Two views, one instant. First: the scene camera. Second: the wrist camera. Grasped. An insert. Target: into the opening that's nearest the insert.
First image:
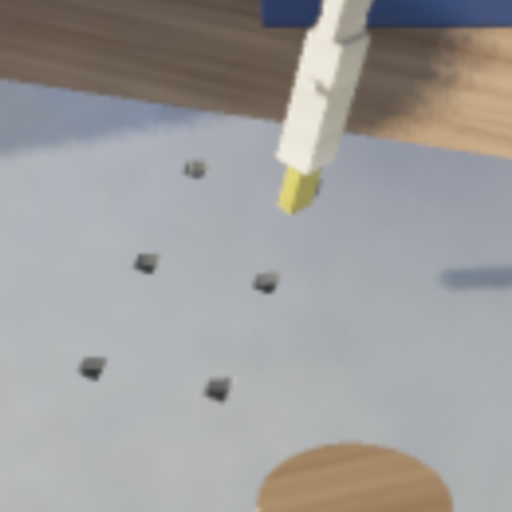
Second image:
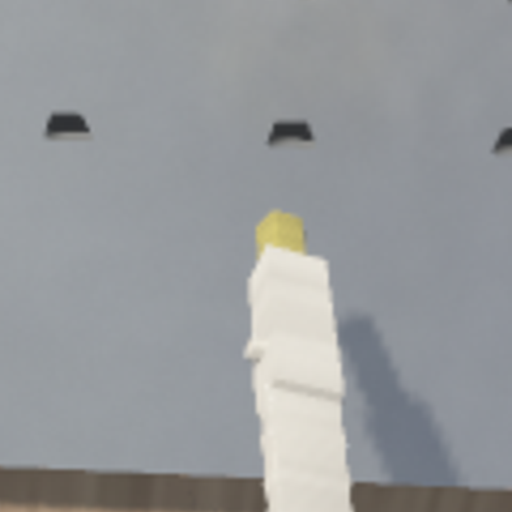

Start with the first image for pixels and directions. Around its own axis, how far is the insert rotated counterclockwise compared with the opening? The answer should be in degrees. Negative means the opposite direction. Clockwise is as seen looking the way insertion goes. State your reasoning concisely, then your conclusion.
Across its tip, its midline runs from [284, 200] to [301, 210]
Matched to the opening, that would run from [282, 202] to [303, 209]
So it's rolled about 22° clockwise
Answer: -22

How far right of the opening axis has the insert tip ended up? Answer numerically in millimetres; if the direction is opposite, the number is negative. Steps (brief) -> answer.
Tip at [293, 205], opening at [265, 282]
Gap along the axis ≈ 12.0 mm
Pushed straight in, it lands at [290, 285]
Its miss has a component of 25.0 px right
Scale that way ≈ 7.96 px/mm
Offset = 25.0 / 7.96 = 3.1 mm
Answer: 3.1

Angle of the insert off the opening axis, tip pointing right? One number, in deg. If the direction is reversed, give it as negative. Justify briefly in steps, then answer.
Tip at [293, 205]
20 mm back along its center line: [332, 61]
If it were straight, that would be at [297, 64]
The difference has a component of 35.1 px right
At about 8.38 px/mm, that's 35.1 / 8.38 = 4.2 mm
Its tail end leans asin(4.2 / 20) = 12° that way, so its tip points left
Answer: -12

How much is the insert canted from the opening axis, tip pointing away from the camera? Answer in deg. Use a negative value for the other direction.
-5
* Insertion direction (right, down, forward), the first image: [-0.04, 0.82, 0.57]
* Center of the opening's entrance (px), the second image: [291, 134]
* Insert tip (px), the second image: [283, 224]
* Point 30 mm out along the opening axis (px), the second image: [266, 297]
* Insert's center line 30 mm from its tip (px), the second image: [305, 457]
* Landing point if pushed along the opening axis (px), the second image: [291, 163]

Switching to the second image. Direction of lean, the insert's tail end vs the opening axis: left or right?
Right
